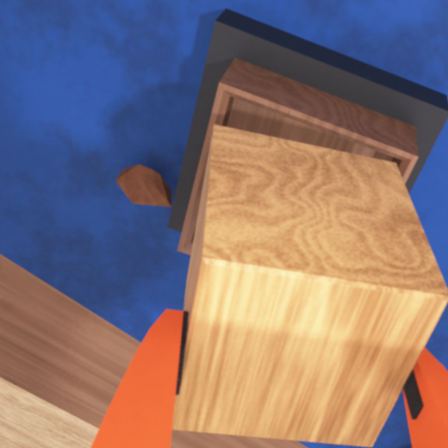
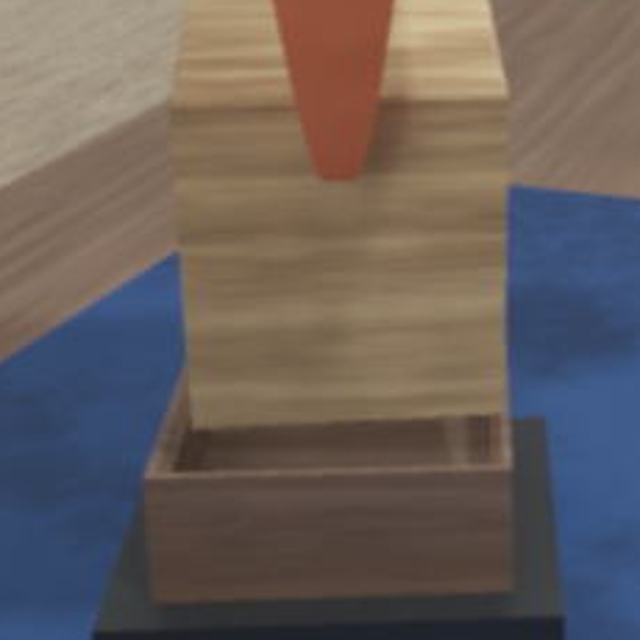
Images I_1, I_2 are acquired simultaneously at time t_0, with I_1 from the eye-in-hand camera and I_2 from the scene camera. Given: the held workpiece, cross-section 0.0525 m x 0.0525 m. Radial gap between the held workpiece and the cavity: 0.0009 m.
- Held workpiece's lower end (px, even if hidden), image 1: [286, 220]
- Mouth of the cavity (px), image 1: [289, 207]
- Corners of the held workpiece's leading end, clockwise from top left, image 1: [216, 126], [391, 163], [341, 295], [190, 272]
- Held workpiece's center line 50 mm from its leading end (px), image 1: [297, 333]
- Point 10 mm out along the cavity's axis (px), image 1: [285, 223]
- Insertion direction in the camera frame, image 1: [0.08, -0.60, 0.79]
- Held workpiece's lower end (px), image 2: [347, 340]
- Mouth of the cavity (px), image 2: [340, 396]
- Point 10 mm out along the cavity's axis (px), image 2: [339, 346]
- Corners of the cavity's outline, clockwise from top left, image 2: [210, 342], [486, 336], [490, 459], [168, 468]
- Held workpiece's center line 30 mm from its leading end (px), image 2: [343, 197]
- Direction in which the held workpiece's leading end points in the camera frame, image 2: [-0.04, 0.90, 0.44]
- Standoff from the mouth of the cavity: 0.0111 m
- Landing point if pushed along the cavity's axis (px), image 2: [349, 396]
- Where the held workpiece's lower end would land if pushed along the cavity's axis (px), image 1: [290, 203]
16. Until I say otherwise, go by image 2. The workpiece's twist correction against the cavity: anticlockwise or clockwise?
The twist correction is clockwise.
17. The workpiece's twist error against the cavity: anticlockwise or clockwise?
The twist error is anticlockwise.
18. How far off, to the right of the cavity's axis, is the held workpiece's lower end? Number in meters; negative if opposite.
0.0015
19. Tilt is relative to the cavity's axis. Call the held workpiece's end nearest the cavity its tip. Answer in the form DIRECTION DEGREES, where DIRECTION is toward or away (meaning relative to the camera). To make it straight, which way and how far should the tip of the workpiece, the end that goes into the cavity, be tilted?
toward 11
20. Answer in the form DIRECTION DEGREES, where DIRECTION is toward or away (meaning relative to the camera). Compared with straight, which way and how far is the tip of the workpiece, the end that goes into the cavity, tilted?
away 11
